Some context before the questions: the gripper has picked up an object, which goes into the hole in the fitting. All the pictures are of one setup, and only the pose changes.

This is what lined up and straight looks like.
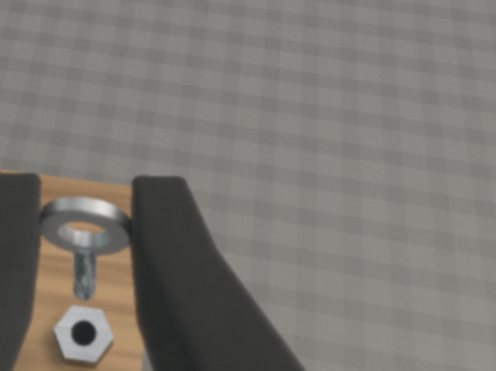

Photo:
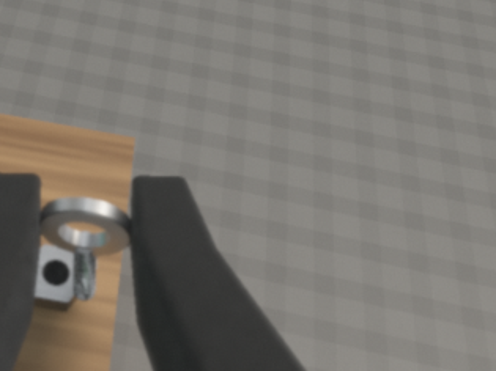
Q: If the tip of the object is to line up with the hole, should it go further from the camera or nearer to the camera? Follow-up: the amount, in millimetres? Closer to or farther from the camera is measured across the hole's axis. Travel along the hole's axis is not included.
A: Further, 2 mm
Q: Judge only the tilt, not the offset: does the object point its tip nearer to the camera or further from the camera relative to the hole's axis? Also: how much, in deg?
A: Further, 4°
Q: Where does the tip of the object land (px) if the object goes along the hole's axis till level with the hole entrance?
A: (84, 291)

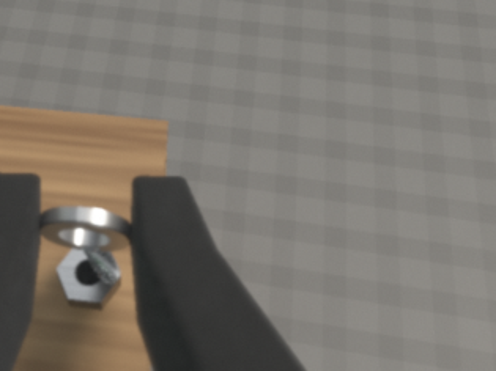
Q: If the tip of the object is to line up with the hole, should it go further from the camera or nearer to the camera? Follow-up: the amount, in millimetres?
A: Further, 1 mm
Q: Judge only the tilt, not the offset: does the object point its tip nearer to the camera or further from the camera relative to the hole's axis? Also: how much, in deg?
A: Further, 5°
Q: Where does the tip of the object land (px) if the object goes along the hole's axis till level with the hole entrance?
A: (109, 273)

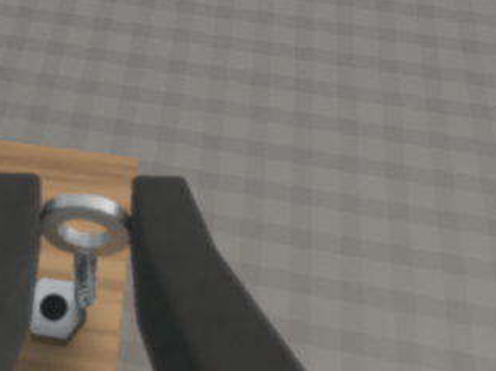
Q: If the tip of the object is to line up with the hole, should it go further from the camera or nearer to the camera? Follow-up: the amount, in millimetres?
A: Nearer, 1 mm
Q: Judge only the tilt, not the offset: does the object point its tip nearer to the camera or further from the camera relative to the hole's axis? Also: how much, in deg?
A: Nearer, 2°
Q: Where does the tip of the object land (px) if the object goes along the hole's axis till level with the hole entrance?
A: (84, 301)

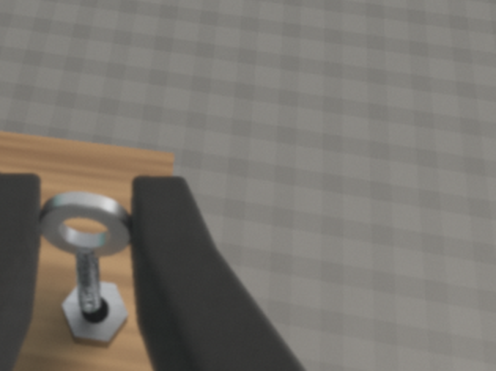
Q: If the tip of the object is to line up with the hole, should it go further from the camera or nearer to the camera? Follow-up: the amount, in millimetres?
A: Nearer, 1 mm
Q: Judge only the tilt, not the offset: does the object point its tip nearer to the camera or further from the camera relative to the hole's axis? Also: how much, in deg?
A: Nearer, 8°
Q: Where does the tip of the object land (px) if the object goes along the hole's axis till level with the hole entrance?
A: (89, 306)

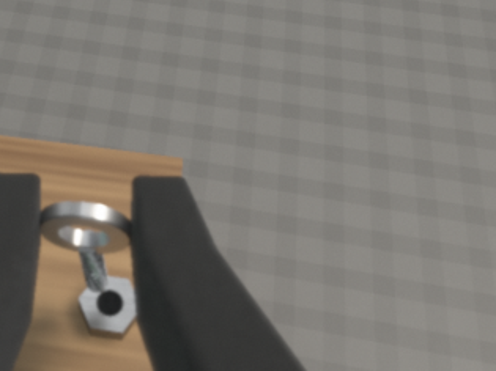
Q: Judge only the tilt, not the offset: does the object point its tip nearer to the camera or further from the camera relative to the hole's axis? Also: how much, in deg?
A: Further, 4°
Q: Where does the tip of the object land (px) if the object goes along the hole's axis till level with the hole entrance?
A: (96, 302)
